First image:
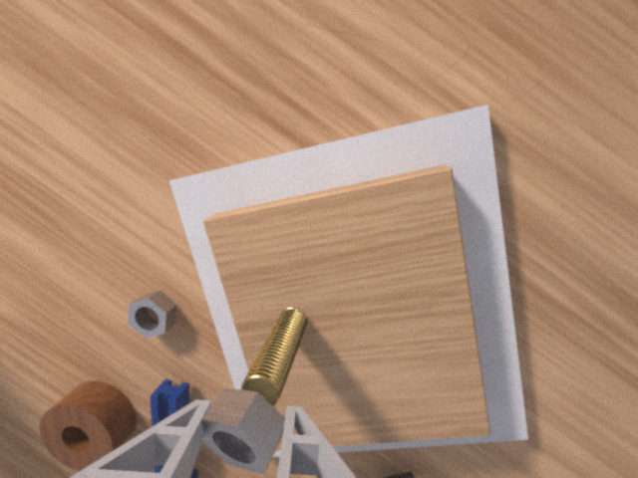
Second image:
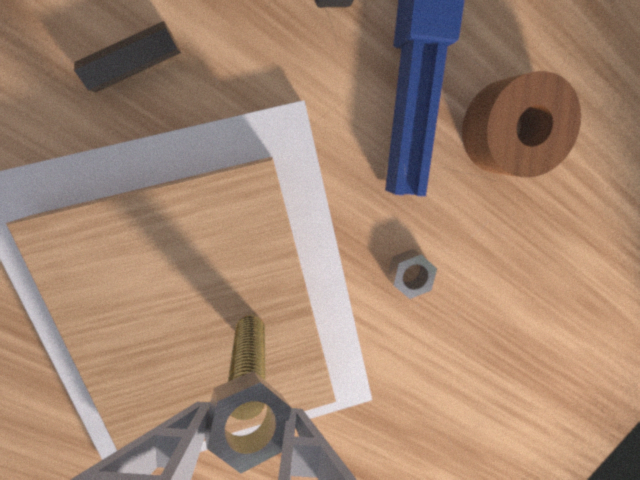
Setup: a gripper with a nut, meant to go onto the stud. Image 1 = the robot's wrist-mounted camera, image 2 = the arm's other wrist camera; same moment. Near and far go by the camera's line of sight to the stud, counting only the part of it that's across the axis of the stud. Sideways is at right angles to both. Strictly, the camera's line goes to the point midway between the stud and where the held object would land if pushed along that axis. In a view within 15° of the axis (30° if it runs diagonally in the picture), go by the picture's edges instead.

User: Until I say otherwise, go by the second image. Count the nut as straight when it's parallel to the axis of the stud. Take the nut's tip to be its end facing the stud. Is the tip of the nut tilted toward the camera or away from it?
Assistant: away
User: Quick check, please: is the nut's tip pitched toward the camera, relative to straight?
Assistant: No
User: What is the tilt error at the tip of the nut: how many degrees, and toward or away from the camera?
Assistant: 18.1° away from the camera
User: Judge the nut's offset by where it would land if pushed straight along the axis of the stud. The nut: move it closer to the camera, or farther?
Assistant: Farther
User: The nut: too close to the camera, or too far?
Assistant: Too close
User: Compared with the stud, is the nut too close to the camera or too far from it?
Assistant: Too close
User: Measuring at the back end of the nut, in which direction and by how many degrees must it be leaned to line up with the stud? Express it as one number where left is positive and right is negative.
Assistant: +11.0°
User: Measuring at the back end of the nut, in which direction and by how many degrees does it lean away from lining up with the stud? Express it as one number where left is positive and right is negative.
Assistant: -11.0°
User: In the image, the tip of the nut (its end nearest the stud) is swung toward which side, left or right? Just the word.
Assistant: left
